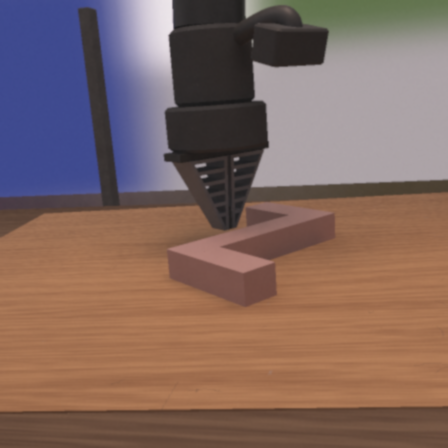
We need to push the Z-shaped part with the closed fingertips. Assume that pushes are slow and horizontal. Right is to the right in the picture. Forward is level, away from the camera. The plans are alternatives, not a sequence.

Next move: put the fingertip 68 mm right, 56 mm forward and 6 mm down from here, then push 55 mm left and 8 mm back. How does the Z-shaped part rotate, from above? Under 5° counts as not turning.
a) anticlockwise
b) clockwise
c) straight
a

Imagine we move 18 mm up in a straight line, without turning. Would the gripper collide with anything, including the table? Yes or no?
No

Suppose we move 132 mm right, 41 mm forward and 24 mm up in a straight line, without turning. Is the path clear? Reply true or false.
true
